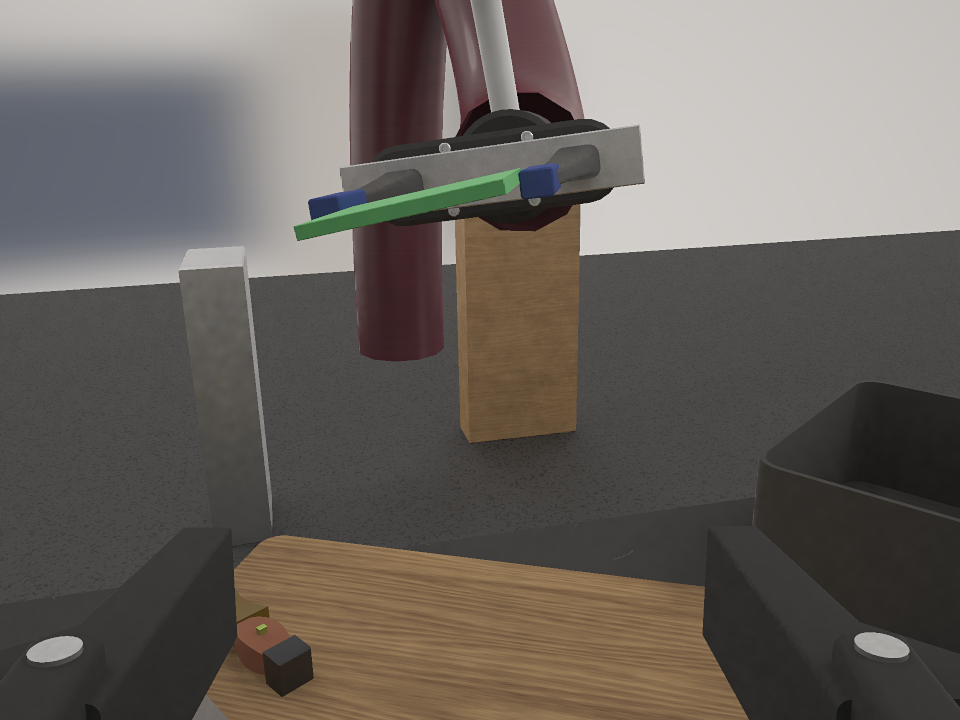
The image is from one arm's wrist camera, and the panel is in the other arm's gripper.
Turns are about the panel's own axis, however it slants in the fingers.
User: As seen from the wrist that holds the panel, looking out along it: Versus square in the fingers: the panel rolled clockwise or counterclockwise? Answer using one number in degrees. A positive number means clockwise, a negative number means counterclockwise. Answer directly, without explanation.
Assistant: 5
